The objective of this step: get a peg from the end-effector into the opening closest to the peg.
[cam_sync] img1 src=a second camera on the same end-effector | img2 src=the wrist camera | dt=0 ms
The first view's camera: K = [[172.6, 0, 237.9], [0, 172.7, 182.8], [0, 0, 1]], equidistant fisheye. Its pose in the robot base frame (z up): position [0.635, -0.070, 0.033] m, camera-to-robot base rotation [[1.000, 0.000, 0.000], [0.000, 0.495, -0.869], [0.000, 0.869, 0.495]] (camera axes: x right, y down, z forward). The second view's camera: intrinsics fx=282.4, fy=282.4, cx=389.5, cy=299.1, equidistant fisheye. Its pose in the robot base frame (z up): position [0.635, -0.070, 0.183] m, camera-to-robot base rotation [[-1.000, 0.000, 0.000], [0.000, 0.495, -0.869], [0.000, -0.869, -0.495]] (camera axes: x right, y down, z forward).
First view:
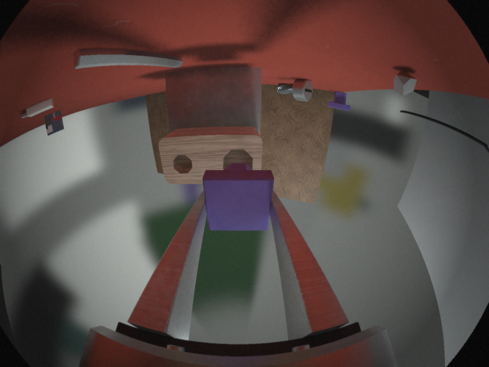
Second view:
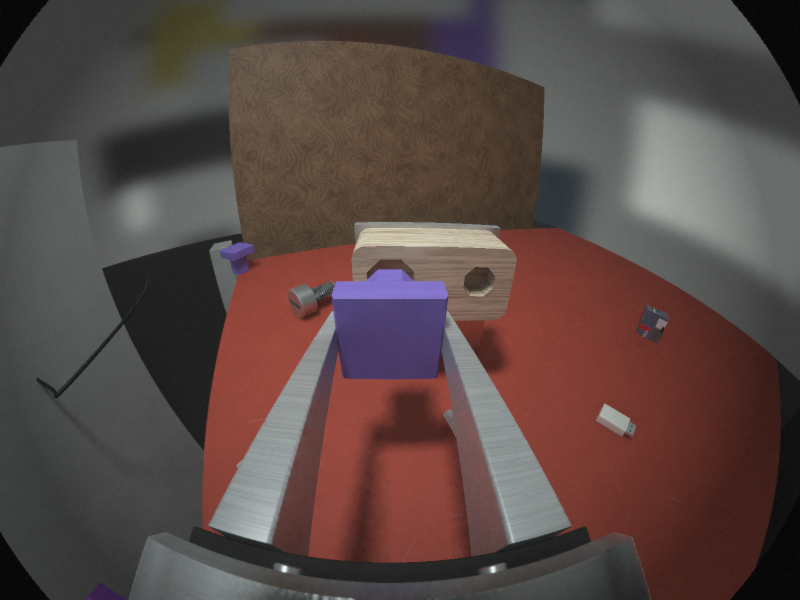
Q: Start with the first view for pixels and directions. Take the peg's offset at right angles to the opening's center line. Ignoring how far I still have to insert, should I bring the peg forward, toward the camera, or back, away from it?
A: I should bring it forward.

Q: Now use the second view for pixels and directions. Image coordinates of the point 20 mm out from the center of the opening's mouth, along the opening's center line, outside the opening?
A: [390, 296]

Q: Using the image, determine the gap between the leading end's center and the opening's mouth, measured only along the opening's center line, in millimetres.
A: 23.3 mm

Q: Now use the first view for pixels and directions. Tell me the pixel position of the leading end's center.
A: [238, 177]

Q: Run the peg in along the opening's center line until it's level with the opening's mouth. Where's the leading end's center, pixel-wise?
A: [238, 167]

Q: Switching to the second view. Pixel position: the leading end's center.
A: [389, 293]

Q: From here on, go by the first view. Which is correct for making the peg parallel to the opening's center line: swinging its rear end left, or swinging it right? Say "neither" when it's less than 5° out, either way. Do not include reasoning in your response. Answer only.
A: neither

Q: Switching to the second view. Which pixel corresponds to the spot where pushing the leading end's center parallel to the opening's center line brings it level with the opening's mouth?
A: [389, 275]

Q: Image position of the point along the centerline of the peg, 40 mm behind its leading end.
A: [389, 335]

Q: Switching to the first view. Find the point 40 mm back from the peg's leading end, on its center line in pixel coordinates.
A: [238, 203]

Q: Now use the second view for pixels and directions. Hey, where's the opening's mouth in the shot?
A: [390, 281]

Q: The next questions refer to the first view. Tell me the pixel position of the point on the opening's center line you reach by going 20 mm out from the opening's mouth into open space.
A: [237, 172]

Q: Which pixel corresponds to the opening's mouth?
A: [237, 163]

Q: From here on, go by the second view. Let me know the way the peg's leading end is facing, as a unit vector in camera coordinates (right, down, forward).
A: [0.00, -0.49, 0.87]

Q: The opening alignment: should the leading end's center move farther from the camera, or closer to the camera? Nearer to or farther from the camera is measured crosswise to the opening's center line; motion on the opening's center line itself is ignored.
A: farther
